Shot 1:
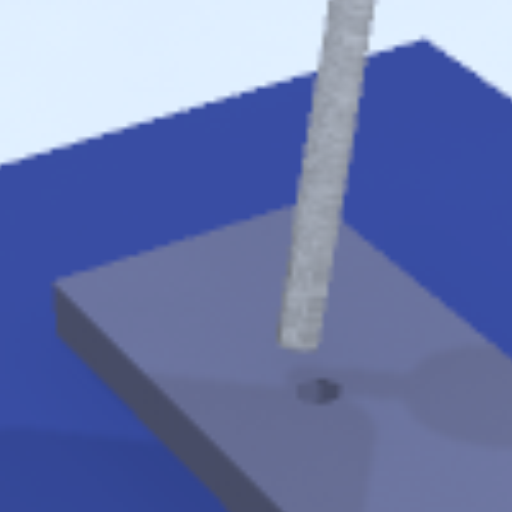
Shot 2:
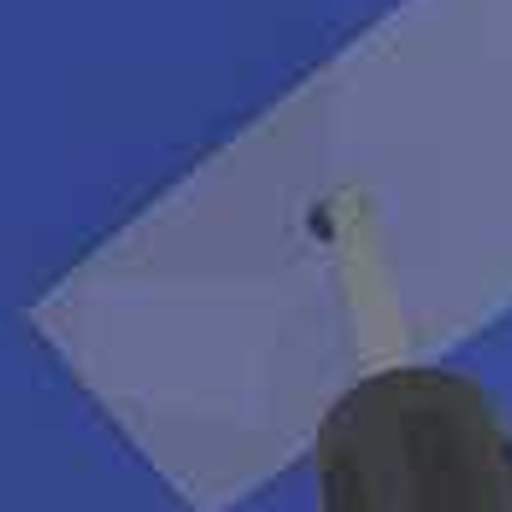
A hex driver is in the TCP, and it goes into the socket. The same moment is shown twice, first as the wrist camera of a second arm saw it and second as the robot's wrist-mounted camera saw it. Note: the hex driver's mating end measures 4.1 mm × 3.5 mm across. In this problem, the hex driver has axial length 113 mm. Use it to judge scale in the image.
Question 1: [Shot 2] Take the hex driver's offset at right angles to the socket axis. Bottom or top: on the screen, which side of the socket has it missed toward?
top

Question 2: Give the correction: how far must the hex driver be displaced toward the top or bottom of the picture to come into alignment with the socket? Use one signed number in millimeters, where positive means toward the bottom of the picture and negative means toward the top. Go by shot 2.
+2.3 mm

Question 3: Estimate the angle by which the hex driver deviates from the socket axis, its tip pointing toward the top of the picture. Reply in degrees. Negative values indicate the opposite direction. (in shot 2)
8

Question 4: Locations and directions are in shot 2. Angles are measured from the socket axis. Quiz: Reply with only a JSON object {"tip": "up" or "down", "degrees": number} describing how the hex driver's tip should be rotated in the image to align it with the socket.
{"tip": "down", "degrees": 8}

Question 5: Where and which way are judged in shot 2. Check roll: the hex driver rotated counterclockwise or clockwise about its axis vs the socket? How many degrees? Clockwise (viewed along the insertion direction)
Hard to tell from this view: somewhere between 5 degrees counterclockwise and 35 degrees counterclockwise. I'd look again from closer, or from another side.

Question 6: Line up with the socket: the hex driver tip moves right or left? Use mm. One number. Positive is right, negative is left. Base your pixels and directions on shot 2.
-3.0
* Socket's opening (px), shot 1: (318, 391)
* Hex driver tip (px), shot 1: (296, 346)
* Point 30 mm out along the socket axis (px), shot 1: (305, 92)
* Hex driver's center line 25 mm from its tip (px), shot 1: (340, 74)
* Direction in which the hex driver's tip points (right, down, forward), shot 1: [-0.15, 0.98, 0.15]
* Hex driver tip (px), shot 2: (350, 206)
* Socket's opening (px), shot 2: (328, 220)
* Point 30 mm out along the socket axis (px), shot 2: (233, 333)
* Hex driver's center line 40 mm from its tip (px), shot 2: (407, 436)
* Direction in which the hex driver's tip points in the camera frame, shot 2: [-0.21, -0.48, 0.85]
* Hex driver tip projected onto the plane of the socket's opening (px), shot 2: (357, 197)
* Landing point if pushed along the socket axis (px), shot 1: (297, 371)
